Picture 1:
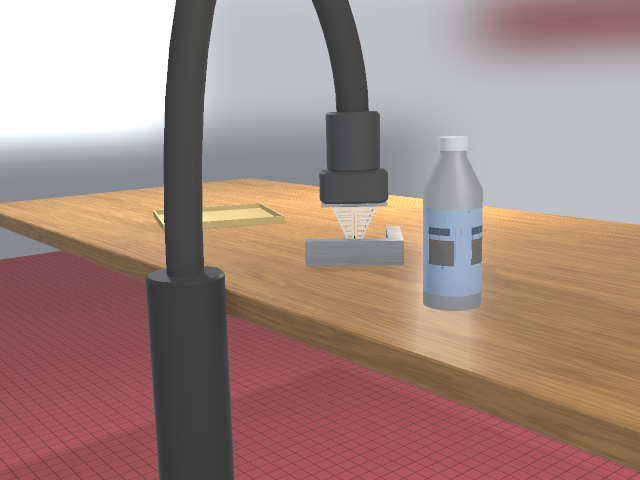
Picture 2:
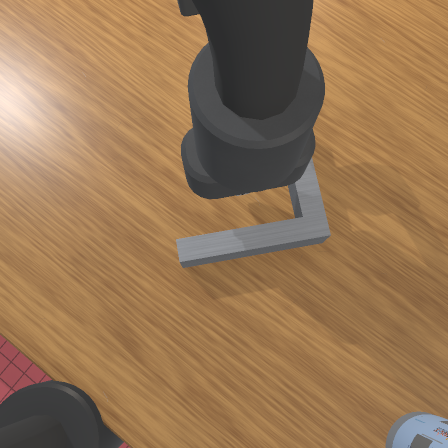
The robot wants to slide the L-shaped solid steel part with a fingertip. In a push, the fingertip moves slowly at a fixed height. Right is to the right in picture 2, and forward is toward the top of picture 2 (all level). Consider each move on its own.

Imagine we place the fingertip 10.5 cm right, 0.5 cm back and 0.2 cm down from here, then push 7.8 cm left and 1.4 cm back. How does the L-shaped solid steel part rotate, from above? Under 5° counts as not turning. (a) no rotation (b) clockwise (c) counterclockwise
a

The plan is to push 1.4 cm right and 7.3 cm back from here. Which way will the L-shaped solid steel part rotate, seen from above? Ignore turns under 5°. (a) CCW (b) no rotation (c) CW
a

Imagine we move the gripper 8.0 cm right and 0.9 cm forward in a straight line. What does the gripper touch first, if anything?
The L-shaped solid steel part
